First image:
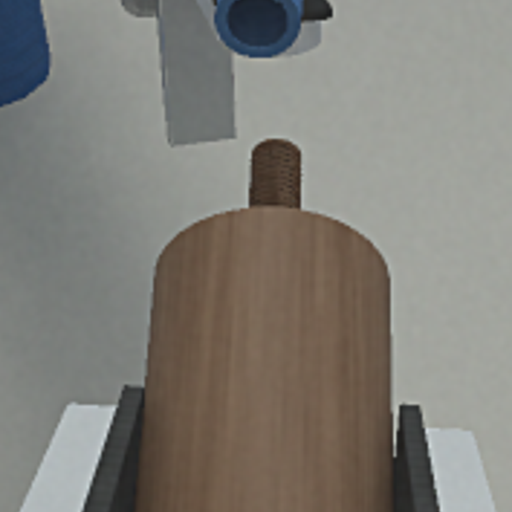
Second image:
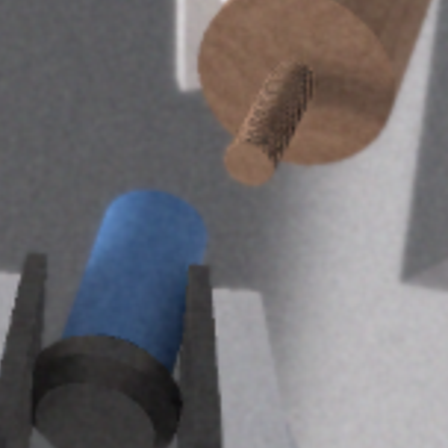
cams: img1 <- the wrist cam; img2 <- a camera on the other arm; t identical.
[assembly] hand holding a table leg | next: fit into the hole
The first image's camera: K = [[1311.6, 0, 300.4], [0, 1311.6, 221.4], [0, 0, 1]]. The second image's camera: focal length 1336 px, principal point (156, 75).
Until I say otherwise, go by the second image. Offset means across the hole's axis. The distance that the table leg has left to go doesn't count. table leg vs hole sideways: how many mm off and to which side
7.6 mm, right
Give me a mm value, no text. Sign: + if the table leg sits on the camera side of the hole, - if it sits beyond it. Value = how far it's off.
-2.2
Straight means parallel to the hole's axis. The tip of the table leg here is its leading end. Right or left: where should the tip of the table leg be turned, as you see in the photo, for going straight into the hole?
right
